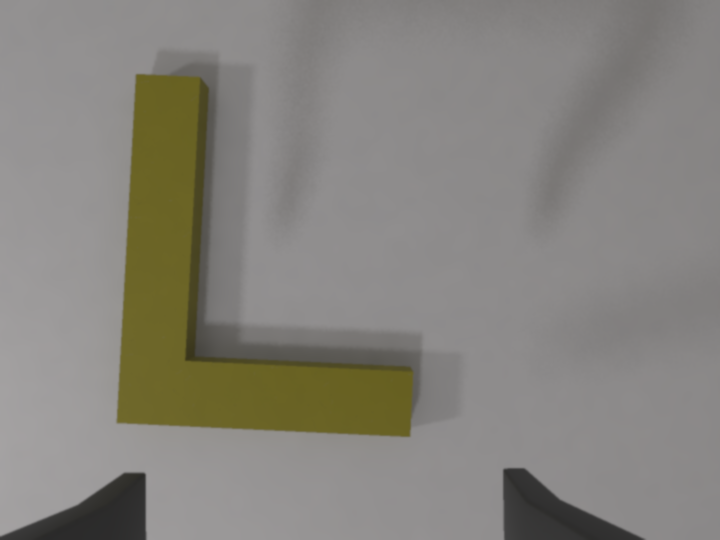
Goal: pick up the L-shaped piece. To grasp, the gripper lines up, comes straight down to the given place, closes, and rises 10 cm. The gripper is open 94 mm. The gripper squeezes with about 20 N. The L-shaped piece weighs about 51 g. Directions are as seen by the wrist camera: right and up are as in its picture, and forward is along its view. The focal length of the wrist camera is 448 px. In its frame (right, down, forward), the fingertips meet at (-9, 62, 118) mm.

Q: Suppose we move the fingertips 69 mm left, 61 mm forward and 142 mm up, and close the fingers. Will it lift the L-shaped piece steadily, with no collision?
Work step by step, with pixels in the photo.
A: Open fingertips: (47, 71) and (282, 69)
Their height above the table: 5 mm
Way in: clear.
The fingers overlap it by 5 mm from their tips.
Width at the pads: 24 mm
Once gripped, the pads press on it head-on.
Weight: about 51 g
Center of mass: (217, 307), 91 mm horizontally from the middle of where it's gripped
The pads can hold that.
Answer: Yes.

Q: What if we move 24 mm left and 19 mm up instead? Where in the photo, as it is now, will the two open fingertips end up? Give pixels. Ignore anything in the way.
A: (55, 435) and (412, 431)

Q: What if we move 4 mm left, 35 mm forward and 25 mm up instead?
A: (182, 381) and (458, 378)
